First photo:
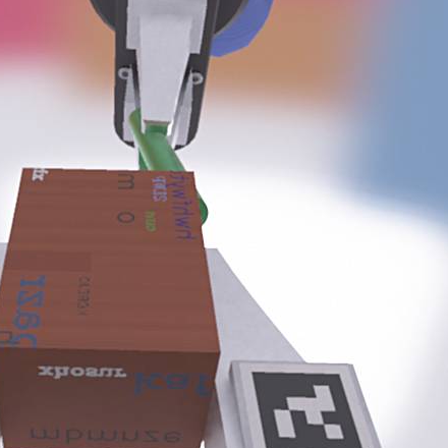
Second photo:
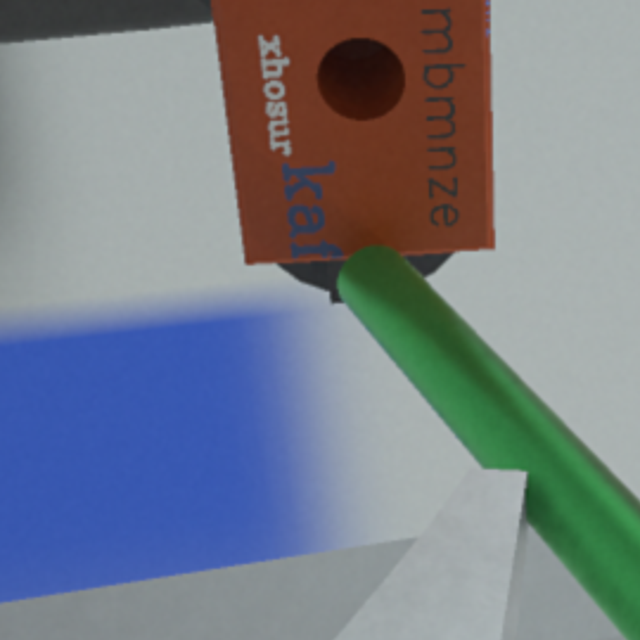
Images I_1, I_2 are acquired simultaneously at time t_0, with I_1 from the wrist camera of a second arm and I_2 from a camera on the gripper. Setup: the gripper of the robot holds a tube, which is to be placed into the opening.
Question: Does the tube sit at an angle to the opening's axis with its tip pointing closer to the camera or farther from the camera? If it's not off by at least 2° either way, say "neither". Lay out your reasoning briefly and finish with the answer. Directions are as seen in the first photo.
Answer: Tip at (189, 214)
50 mm back along its center line: (151, 141)
If it were straight, that would be at (174, 92)
The difference has a component of 44.1 px farther from the camera
At about 3.32 px/mm, that's 44.1 / 3.32 = 13.3 mm
Its back end leans asin(13.3 / 50) = 15° that way, so its tip points closer to the camera
So: closer
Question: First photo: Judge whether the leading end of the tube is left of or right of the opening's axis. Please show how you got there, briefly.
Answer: Tip at (189, 214), opening at (85, 221)
Gap along the axis ≈ 2.6 mm
Pushed straight in, it lands at (190, 222)
Its miss has a component of 105.5 px right
Scale that way ≈ 5.08 px/mm
Offset = 105.5 / 5.08 = 20.8 mm
So: right
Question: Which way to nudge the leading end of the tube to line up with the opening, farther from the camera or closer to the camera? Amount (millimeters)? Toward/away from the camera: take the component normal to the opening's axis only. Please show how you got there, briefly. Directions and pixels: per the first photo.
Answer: The first photo: tip at (189, 214), opening at (85, 221)
The second photo: tip at (374, 280), opening at (361, 79)
Let g be the gap along the axis, d the offset away from the first photo's camera, and s the offset to the right in the first photo
s ≈ 20.8 mm
In the first photo it looks 2.7 mm out along the axis: 0.64 g - 0.76 d + 0.1 s = 2.7
In the second photo it looks -1.6 mm across the axis (right is positive): 0.99 d - 0.14 s = -1.6
Solving: g = 2.5 mm, d = 1.3 mm
So: 1.3 mm closer
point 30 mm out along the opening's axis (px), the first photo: (90, 138)
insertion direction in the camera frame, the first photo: [-0.02, 0.65, -0.76]
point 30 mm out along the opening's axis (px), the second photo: (382, 222)
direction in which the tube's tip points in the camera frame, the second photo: [-0.46, -0.45, 0.76]
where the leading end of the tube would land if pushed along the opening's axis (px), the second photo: (372, 268)
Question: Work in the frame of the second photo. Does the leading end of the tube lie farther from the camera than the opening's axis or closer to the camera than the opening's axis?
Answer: farther
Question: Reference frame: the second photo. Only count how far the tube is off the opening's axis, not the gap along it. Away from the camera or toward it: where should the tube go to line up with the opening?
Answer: Toward it
